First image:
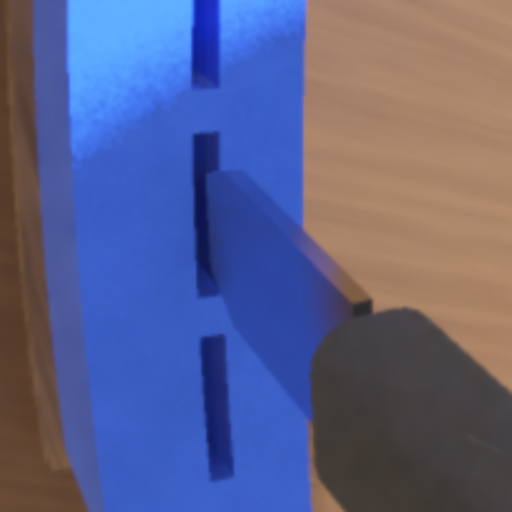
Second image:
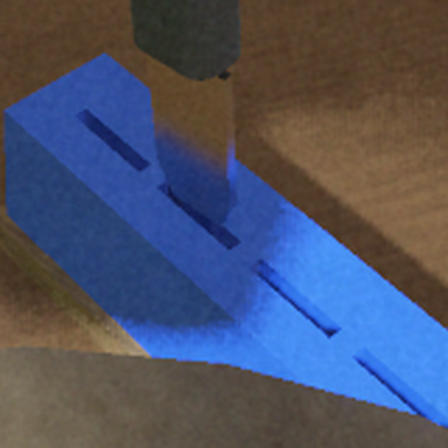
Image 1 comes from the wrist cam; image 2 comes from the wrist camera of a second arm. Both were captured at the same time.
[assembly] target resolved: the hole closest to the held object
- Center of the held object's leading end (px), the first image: [212, 220]
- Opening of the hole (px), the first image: [207, 216]
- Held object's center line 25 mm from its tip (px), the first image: [300, 321]
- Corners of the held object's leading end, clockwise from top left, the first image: [205, 172], [213, 171], [218, 266], [211, 268]
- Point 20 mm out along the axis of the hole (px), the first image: [260, 278]
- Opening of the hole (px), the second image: [198, 214]
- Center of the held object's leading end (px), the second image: [198, 209]
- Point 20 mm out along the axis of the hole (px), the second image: [206, 140]
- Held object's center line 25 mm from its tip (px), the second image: [191, 112]
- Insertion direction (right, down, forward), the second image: [0.02, 0.74, 0.67]
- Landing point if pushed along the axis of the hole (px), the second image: [197, 214]
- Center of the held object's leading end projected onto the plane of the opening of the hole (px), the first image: [208, 216]
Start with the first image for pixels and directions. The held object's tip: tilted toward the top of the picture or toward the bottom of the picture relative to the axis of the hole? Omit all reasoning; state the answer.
Up
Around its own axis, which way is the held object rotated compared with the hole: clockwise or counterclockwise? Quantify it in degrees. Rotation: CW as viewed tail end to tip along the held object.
3° counterclockwise
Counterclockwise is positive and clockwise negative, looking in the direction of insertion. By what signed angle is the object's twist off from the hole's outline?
+3°
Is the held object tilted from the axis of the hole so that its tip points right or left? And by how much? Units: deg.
4° left
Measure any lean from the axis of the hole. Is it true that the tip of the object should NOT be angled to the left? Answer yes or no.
yes
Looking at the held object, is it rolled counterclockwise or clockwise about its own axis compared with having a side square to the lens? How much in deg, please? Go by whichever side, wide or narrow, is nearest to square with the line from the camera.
34° clockwise
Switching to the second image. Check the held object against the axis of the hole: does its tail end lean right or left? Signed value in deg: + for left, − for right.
7
